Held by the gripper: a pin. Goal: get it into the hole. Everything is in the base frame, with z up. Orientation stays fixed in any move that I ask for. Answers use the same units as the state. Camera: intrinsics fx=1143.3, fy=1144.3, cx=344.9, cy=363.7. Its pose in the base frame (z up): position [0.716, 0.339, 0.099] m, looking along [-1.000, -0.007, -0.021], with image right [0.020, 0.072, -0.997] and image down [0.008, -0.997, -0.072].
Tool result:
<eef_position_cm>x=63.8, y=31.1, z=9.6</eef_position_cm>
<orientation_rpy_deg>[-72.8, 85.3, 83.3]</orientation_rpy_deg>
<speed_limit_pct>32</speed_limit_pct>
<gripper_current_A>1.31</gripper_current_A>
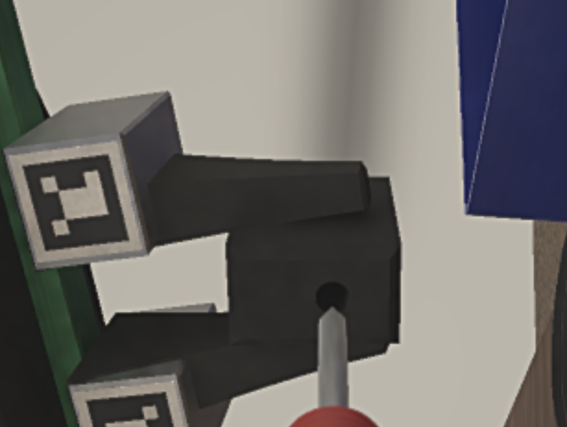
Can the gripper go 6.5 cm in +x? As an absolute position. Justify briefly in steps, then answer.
Now at x=63.8, y=31.1, z=9.6
Move by x=6.5, y=0.0, z=0.0
x: 63.8 + 6.5 = 70.3
y: 31.1 + 0.0 = 31.1
z: 9.6 + 0.0 = 9.6
Answer: x=70.3, y=31.1, z=9.6
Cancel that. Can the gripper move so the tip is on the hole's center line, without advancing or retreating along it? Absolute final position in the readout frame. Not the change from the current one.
x=63.8, y=31.1, z=9.6
